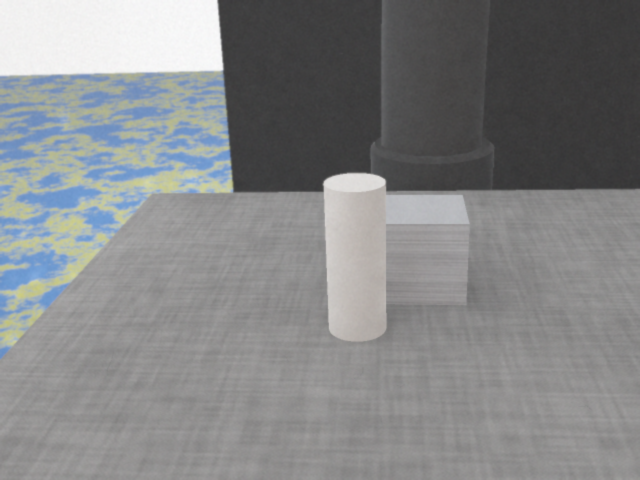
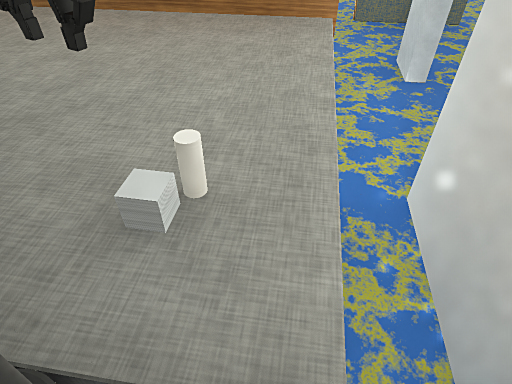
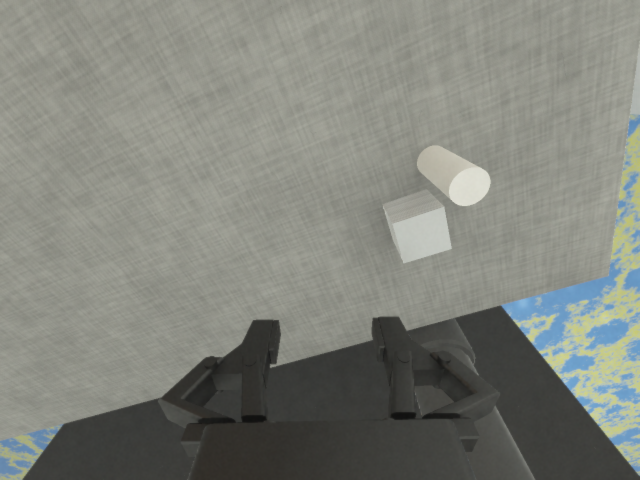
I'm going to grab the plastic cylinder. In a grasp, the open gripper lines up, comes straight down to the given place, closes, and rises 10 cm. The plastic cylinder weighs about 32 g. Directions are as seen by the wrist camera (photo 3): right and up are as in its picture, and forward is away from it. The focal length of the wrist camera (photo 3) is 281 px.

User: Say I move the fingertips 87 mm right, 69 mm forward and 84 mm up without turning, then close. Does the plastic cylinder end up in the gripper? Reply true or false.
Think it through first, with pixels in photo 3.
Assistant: Open fingertips: (418, 177) and (478, 175)
Their height above the table: 48 mm
Way in: clear.
The fingers overlap it by 20 mm from their tips.
Width at the pads: 26 mm
Once gripped, the pads press on it head-on.
Weight: about 32 g
Center of mass: (448, 172), 1 mm horizontally from the middle of where it's gripped
The pads can hold that.
Answer: true
